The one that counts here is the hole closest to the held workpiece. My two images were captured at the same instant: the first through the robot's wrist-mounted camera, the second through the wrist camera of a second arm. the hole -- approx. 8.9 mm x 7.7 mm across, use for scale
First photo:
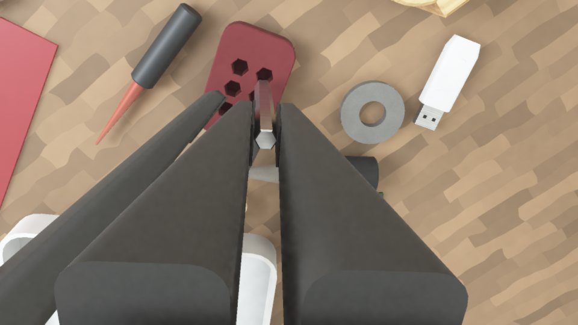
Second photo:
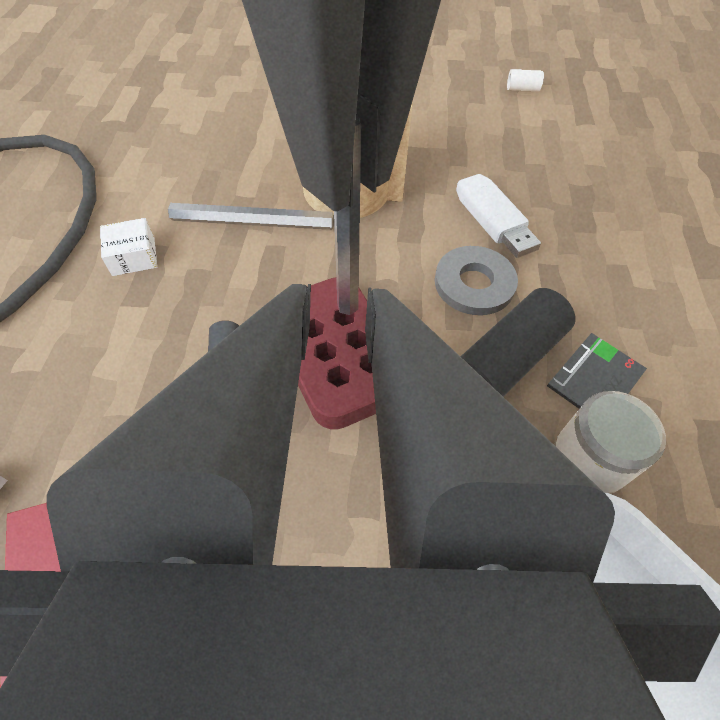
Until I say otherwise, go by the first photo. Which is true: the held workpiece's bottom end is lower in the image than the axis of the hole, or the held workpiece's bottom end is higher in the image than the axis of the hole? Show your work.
Tip at [262, 87], hole at [264, 76]
Gap along the axis ≈ 8.7 mm
Pushed straight in, it lands at [263, 82]
Its miss has a component of 5.8 px toward the bottom of the picture
Scale that way ≈ 2.0 px/mm
Offset = 5.8 / 2.0 = 2.9 mm
Answer: lower
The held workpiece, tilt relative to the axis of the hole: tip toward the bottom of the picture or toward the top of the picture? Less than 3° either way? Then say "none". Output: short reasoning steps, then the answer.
Tip at [262, 87]
50 mm back along its center line: [264, 118]
If it were straight, that would be at [261, 122]
The difference has a component of 3.2 px toward the top of the picture
At about 2.52 px/mm, that's 3.2 / 2.52 = 1.3 mm
Its back end leans asin(1.3 / 50) = 1° that way, so its tip points toward the bottom of the picture
Answer: none
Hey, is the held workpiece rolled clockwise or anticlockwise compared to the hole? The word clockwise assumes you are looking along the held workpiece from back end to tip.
anticlockwise
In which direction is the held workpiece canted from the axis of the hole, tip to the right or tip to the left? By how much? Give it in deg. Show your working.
Tip at [262, 87]
50 mm back along its center line: [264, 118]
If it were straight, that would be at [261, 122]
The difference has a component of 3.2 px to the right
At about 2.66 px/mm, that's 3.2 / 2.66 = 1.2 mm
Its back end leans asin(1.2 / 50) = 1° that way, so its tip points to the left
Answer: 1° left
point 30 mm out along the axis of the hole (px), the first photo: [264, 93]
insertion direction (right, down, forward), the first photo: [-0.04, -0.41, 0.91]
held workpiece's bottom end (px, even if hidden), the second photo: [347, 307]
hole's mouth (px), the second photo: [344, 316]
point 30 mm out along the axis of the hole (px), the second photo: [343, 261]
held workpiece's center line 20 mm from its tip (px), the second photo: [347, 269]
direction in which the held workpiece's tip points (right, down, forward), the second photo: [-0.02, 0.56, 0.83]
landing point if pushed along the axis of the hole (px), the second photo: [347, 321]
